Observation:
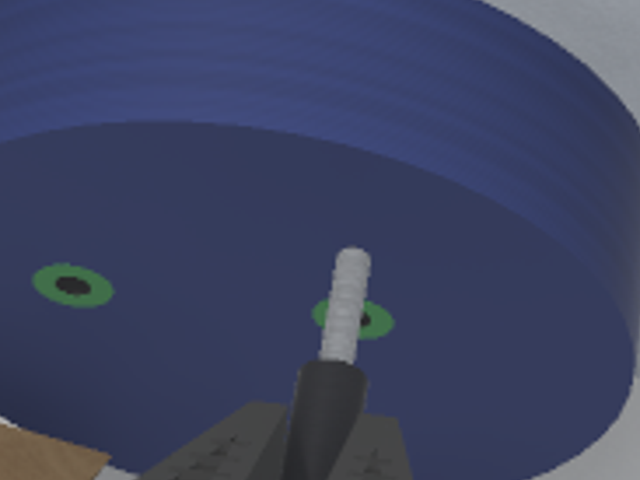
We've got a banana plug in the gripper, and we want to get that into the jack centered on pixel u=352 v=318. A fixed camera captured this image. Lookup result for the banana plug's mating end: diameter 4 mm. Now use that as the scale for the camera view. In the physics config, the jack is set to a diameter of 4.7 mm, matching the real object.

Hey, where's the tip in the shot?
(354, 254)
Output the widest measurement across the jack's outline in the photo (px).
38 px
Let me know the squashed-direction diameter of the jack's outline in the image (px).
18 px
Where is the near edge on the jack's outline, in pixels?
(354, 309)
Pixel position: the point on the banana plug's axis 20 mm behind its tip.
(330, 393)
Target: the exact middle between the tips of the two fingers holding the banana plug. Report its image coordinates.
(318, 473)
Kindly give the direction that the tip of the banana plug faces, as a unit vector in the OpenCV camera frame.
[0.14, -0.87, 0.48]
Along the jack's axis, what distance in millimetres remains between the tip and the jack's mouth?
8.1 mm
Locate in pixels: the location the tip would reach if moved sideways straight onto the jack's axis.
(343, 374)
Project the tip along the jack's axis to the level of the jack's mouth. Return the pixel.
(364, 195)
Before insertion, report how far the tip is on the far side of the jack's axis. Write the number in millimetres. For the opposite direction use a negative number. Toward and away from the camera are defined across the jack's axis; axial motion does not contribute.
-30.0
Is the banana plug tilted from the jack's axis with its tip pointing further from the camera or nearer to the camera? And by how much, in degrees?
Further, 6 deg
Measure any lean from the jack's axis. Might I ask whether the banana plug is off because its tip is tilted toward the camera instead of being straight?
No
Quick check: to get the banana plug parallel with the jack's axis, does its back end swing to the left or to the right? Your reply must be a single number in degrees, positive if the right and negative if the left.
1
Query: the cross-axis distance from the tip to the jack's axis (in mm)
30.0 mm
